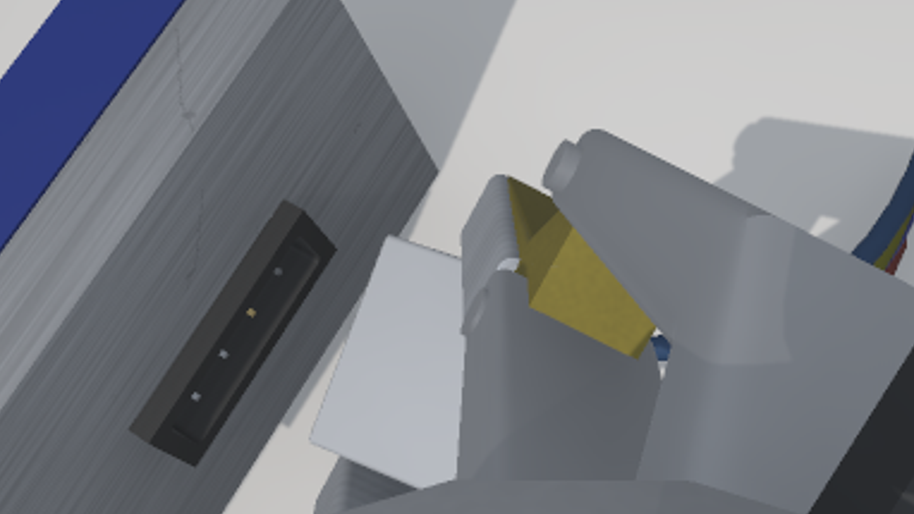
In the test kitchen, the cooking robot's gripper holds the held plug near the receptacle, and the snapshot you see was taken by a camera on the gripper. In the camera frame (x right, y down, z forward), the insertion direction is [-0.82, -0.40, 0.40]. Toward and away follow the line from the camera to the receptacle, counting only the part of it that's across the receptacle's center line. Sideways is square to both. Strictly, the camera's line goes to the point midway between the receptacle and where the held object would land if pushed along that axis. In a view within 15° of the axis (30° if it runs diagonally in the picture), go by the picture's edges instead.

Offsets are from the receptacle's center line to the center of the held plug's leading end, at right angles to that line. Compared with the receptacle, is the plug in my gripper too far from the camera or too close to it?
It's too far from the camera.
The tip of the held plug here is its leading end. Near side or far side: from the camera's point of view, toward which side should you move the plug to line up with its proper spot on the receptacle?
Near side
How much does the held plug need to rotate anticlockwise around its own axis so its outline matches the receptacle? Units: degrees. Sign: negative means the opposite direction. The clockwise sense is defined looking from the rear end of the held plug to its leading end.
-9
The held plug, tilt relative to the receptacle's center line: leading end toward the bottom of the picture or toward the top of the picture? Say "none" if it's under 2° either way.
Down
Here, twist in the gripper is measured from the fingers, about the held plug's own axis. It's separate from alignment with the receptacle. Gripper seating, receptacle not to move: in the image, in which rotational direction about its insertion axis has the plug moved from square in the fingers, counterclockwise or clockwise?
Clockwise
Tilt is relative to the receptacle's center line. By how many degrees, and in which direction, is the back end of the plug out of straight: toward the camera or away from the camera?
4°, toward the camera
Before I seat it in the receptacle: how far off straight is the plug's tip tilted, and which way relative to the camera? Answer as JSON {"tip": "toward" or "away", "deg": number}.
{"tip": "away", "deg": 4}
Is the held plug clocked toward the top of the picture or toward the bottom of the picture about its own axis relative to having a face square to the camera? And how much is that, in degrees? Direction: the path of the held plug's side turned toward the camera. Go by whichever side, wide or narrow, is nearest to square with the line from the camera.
0°
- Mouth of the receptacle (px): (249, 340)
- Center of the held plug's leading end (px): (361, 341)
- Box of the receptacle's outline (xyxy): [169, 234, 321, 445]
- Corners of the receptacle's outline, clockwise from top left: (298, 234), (321, 258), (199, 445), (169, 429)
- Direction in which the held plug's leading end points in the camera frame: [-0.87, -0.25, 0.43]
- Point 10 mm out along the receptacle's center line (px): (313, 378)
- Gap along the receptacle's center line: 10.0 mm
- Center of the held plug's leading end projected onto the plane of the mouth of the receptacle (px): (298, 305)
